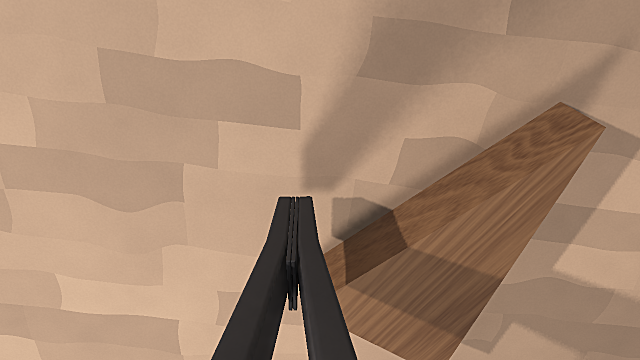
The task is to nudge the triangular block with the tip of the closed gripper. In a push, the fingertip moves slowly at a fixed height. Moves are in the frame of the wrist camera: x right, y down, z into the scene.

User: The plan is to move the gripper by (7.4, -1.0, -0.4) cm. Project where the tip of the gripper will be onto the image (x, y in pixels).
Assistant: (495, 191)

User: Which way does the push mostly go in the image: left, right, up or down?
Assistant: right

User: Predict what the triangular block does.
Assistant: It slides, and turns clockwise by about 20° (seen from above).
